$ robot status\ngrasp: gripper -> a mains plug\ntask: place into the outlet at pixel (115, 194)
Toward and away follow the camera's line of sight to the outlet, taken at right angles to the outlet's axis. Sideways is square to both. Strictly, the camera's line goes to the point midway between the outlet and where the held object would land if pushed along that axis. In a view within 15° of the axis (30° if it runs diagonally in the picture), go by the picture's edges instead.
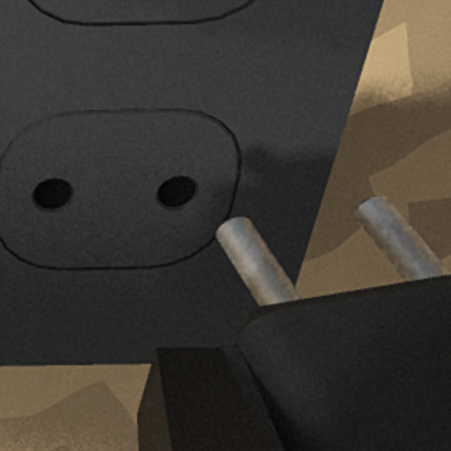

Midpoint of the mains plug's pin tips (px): [301, 215]

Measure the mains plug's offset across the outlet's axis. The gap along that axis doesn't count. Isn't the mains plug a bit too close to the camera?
Yes

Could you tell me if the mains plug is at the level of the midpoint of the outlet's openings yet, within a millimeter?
No
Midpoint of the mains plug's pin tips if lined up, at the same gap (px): [152, 288]
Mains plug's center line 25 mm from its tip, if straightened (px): [401, 361]

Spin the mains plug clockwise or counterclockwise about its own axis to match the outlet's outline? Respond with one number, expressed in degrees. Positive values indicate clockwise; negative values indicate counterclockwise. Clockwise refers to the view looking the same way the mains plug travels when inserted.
-1.3

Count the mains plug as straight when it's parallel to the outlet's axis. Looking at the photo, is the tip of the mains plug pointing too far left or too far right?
It's pointing too far left.

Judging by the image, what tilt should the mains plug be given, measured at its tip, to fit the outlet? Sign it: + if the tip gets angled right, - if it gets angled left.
3.4°
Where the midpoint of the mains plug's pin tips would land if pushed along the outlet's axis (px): [240, 127]

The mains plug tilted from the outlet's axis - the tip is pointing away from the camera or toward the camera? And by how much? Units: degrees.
Toward, 16.7°
